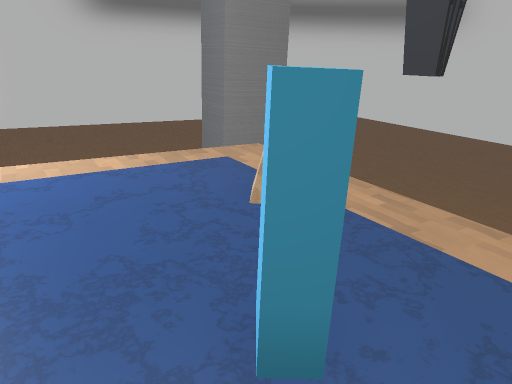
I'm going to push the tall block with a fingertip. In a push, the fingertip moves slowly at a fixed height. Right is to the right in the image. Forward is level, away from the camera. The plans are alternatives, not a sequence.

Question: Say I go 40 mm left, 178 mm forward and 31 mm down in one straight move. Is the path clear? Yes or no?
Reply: No

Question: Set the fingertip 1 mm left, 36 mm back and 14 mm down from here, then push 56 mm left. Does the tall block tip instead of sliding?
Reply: Yes.

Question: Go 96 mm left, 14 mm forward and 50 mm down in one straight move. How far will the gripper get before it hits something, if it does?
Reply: About 33 mm

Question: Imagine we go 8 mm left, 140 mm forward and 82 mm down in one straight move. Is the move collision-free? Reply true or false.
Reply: true

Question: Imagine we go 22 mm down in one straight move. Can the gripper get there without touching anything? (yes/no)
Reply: yes
